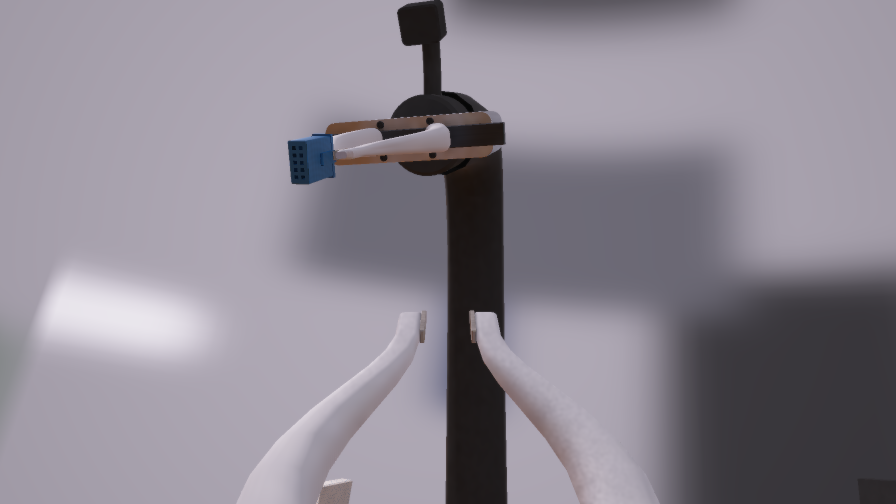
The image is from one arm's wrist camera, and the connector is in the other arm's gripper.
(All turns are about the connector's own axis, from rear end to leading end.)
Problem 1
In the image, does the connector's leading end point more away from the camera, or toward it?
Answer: Toward

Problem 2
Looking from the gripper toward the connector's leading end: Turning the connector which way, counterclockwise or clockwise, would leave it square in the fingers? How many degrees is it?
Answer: 4° clockwise
